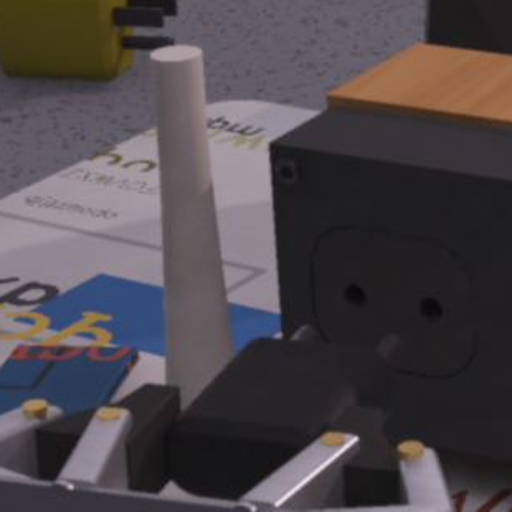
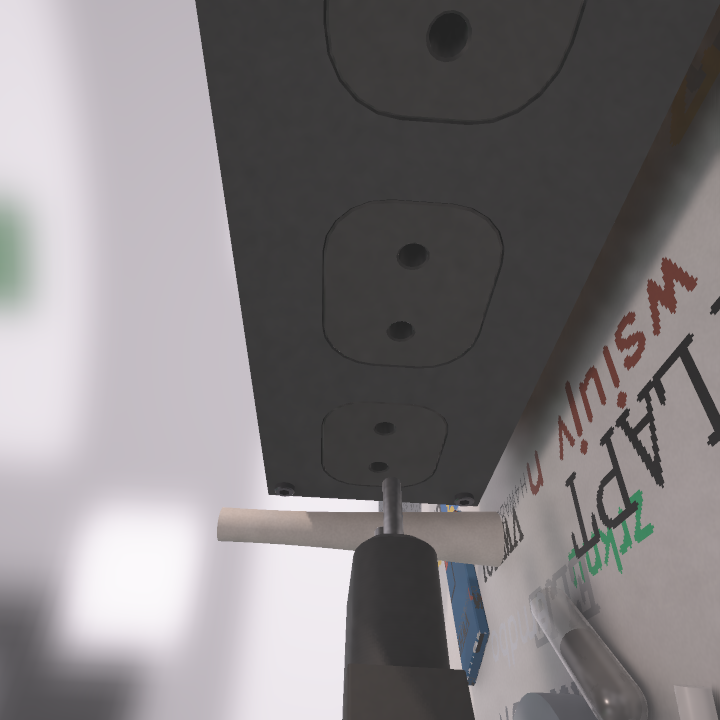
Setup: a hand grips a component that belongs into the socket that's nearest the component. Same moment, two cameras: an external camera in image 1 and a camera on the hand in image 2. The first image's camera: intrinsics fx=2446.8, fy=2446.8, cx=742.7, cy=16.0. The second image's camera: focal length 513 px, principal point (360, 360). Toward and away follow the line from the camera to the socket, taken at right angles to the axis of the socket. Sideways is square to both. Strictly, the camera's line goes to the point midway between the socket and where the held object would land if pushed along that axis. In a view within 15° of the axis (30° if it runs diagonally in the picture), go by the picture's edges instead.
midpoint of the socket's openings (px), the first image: (392, 302)
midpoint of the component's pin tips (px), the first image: (351, 338)
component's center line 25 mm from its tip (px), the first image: (308, 389)
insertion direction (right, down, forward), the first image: [0.39, -0.28, 0.88]
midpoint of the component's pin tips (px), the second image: (387, 506)
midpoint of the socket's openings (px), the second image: (381, 449)
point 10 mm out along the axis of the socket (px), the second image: (381, 481)
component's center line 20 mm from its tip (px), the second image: (389, 581)
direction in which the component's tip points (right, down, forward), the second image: [0.02, -0.58, 0.81]
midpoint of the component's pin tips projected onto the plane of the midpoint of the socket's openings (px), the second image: (386, 449)
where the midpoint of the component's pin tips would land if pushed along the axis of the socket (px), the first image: (392, 308)
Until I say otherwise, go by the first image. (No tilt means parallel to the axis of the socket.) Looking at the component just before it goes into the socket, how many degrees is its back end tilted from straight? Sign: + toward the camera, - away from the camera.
+8.8°
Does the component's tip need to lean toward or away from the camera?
It needs to lean toward the camera.
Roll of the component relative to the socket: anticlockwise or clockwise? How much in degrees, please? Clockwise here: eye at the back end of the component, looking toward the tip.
clockwise, 1.2 degrees
